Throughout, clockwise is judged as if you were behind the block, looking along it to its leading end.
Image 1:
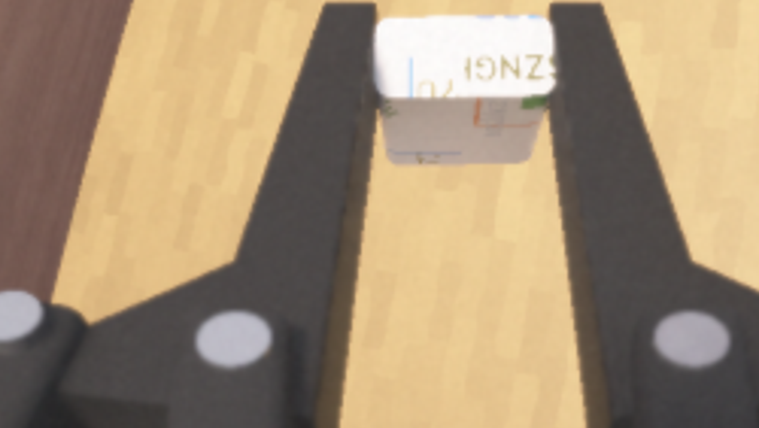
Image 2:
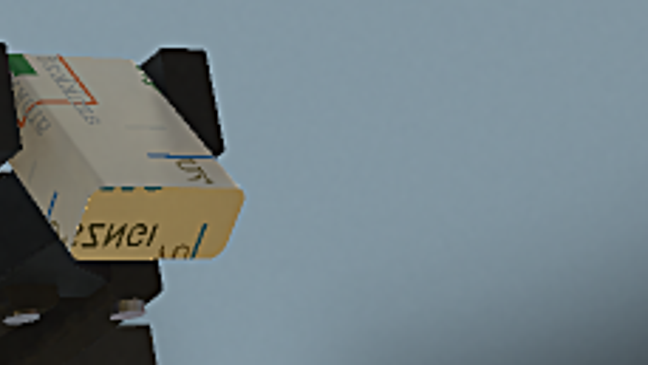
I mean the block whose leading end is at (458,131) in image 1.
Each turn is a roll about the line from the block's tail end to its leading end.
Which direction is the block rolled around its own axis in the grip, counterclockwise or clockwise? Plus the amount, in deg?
Counterclockwise, 2°
